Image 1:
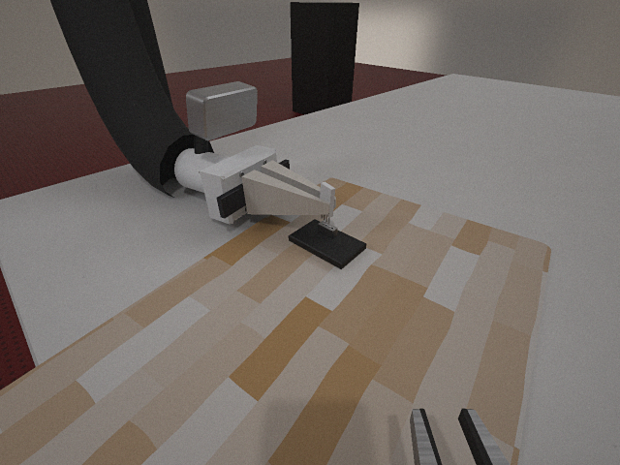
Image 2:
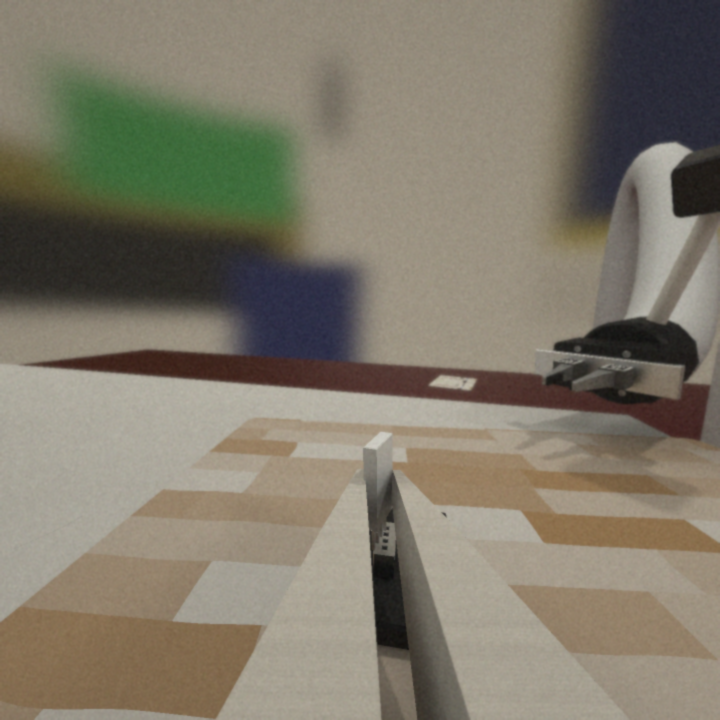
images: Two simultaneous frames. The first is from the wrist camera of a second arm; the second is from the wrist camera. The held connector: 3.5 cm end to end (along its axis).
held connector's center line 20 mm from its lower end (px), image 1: [326, 201]
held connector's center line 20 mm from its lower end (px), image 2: [378, 483]
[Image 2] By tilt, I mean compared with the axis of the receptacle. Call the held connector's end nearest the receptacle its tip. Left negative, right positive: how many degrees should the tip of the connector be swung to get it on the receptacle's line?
-3°
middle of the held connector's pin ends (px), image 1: [325, 221]
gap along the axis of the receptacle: 2.3 mm
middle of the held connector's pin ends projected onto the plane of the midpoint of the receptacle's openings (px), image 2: [379, 545]
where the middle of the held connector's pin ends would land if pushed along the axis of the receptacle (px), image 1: [325, 223]
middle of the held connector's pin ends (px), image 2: [379, 539]
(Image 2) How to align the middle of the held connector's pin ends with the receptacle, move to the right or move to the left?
right
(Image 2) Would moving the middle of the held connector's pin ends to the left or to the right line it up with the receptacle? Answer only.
right
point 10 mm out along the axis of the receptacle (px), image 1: [328, 216]
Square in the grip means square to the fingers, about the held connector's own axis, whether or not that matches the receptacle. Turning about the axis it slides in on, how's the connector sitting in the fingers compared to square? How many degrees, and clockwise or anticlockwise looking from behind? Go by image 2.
25 degrees clockwise
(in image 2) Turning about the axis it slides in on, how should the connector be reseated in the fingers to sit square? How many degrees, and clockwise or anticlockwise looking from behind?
25 degrees anticlockwise
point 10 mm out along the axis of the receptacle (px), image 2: [386, 511]
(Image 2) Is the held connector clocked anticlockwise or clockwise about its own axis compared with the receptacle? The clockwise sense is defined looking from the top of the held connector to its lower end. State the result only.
clockwise
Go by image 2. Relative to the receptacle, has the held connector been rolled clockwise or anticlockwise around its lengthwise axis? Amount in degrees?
16° clockwise
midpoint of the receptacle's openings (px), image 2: [385, 537]
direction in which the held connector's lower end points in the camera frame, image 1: [-0.04, 0.83, 0.55]
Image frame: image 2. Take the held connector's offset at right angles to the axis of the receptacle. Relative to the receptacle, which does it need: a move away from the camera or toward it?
away
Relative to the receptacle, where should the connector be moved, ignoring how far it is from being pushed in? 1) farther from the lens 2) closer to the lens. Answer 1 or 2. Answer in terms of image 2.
1
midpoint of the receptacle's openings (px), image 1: [327, 225]
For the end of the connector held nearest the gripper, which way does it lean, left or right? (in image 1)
right
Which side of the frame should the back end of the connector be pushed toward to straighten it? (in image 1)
Left
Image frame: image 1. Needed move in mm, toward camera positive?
4.2 mm
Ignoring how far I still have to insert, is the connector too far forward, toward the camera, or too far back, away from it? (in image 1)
It's too far back.
